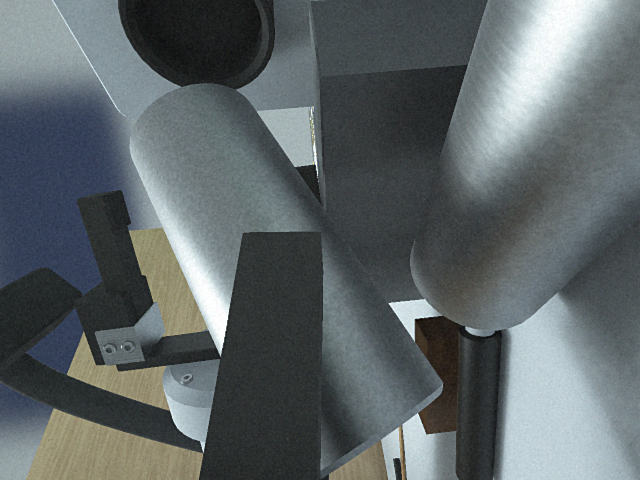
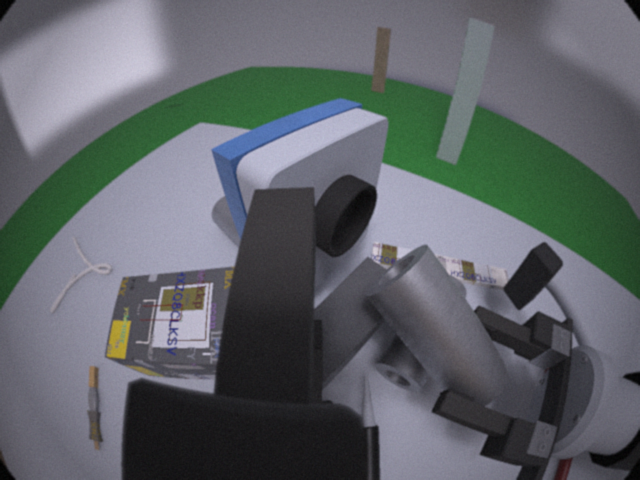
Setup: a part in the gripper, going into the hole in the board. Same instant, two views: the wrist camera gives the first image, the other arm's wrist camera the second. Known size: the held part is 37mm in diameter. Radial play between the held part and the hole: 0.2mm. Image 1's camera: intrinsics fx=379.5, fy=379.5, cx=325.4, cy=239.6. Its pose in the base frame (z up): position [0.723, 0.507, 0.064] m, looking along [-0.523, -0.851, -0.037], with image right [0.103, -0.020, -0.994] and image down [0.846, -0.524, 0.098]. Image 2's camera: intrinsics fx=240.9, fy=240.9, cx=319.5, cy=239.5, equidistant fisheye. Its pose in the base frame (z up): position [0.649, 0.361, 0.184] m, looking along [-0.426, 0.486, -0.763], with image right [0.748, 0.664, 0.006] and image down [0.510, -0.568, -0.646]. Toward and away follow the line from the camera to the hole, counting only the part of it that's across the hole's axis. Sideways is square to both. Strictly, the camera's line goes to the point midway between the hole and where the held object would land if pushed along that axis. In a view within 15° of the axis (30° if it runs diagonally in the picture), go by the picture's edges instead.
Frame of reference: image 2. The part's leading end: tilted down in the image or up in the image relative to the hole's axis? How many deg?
Up, 19 degrees
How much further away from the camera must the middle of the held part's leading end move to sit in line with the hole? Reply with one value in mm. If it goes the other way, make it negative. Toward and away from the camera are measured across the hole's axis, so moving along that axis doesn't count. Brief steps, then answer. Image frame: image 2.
Image 2: leading end at (396, 269), hole at (355, 222)
Image 1: leading end at (198, 140), hole at (200, 30)
Let g be the gap along the axis, d the offset away from image 2's camera, and s the offset downward in image 2
s ≈ 8.8 mm
In image 2 it looks 27.9 mm out along the axis: 0.94 g + 0.35 d - 0.01 s = 27.9
In image 1 it looks 28.0 mm out along the axis: 0.51 g - 0.76 d + 0.4 s = 28.0
Solving: g = 33.4 mm, d = -9.8 mm
Answer: 9.8
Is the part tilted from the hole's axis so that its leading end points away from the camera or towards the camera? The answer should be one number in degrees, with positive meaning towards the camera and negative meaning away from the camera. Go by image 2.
17
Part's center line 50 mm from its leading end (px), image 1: (278, 280)
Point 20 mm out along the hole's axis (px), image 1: (195, 70)
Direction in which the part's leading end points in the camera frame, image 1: [-0.51, -0.77, 0.39]
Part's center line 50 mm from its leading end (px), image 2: (451, 343)
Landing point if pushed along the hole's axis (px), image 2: (340, 233)
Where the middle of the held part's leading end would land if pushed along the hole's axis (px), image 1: (206, 69)
